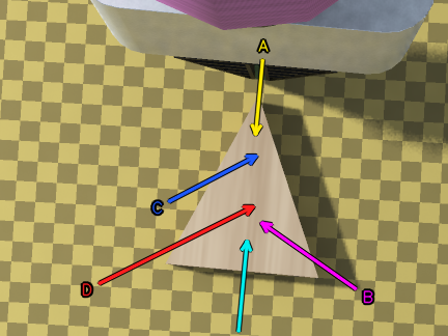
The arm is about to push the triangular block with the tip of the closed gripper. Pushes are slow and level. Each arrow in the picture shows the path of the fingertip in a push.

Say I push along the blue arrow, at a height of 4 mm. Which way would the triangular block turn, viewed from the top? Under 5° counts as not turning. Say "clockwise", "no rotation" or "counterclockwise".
clockwise
